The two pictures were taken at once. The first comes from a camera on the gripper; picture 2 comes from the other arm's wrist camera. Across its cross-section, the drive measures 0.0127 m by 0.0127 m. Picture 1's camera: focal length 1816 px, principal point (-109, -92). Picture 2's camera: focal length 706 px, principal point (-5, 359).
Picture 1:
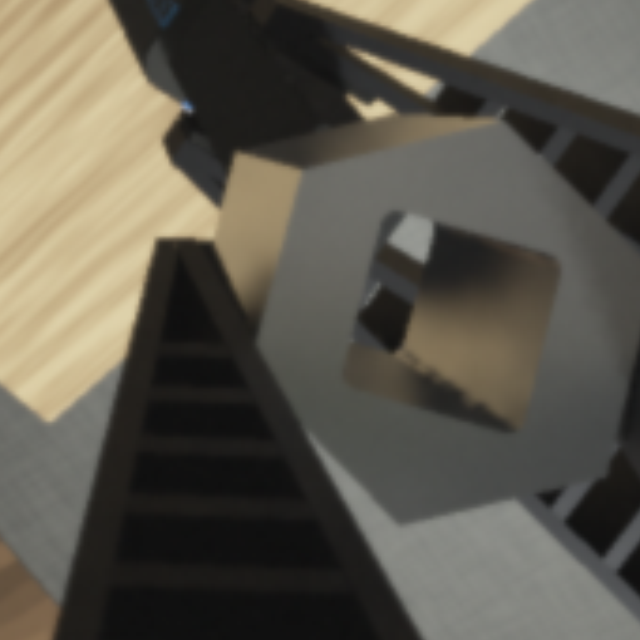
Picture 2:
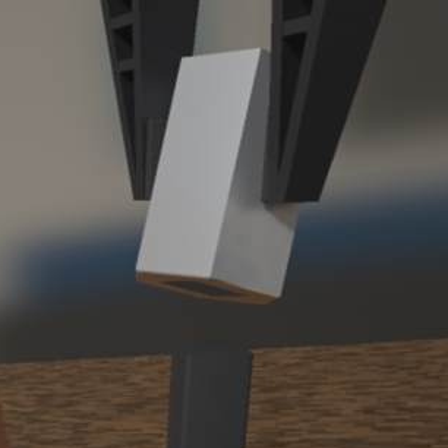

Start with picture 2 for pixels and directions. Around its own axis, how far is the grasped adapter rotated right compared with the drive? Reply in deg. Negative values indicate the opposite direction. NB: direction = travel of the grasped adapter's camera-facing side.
17

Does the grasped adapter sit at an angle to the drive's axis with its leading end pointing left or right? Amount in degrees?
8 degrees left

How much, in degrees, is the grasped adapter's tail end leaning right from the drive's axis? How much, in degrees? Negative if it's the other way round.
8

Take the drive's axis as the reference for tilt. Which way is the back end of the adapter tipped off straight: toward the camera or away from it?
The back end is tipped away from the camera.

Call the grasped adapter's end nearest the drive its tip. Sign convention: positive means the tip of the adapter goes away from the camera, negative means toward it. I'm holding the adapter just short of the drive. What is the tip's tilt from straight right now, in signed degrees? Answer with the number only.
-15
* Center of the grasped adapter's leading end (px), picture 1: (349, 267)
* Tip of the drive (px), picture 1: (337, 205)
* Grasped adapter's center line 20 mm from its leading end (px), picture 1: (394, 290)
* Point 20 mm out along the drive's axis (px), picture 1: (390, 284)
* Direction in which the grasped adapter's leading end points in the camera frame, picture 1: [0.07, 0.10, 0.99]
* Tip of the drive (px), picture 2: (211, 346)
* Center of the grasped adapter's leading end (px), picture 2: (202, 288)
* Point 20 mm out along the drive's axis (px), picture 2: (218, 243)
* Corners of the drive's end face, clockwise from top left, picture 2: (171, 339), (233, 339), (254, 354), (186, 353)
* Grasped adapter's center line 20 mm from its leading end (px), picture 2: (225, 186)
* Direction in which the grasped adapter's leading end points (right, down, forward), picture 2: [-0.21, 0.98, 0.03]
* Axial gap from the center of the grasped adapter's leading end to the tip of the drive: 11 mm
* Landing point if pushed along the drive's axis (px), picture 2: (198, 346)
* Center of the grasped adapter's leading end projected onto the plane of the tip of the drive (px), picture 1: (322, 224)

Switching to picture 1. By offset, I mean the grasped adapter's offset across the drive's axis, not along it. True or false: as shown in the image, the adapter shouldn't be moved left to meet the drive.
True

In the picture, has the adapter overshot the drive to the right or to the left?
It has overshot to the left.

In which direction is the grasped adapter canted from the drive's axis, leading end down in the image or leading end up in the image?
Down
